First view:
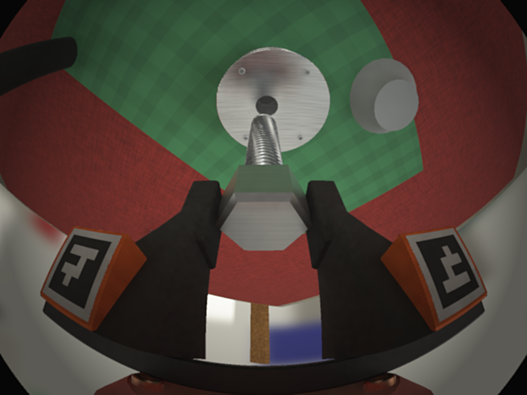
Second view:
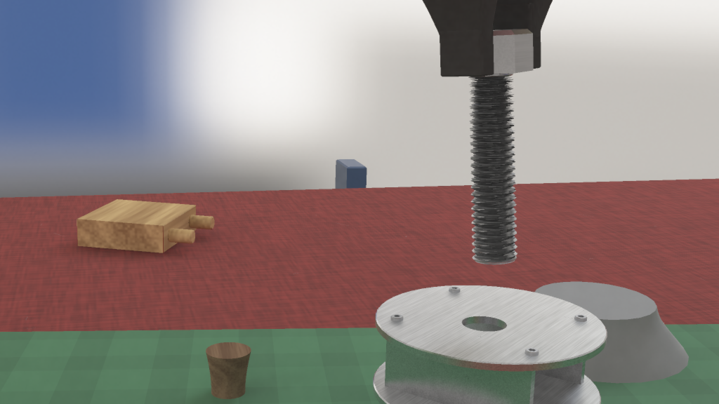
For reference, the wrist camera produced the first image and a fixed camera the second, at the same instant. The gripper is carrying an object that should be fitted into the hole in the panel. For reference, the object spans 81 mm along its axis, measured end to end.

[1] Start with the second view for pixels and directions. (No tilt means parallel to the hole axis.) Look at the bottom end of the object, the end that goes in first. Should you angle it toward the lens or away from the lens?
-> away
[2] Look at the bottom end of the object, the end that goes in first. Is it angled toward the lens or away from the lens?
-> toward
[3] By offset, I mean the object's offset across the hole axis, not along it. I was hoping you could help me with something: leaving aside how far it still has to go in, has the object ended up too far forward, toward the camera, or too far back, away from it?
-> forward
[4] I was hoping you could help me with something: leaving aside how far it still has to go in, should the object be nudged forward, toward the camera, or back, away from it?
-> back
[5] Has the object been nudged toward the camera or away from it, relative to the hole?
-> Toward it
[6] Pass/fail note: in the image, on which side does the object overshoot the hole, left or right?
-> Right
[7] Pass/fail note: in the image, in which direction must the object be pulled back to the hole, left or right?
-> Left
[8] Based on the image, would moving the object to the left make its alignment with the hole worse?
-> No
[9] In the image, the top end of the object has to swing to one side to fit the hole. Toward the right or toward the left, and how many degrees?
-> Toward the right, 5°
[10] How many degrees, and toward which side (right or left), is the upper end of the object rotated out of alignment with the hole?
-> 5° to the left
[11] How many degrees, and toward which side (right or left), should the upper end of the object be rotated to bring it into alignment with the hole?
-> 5° to the right
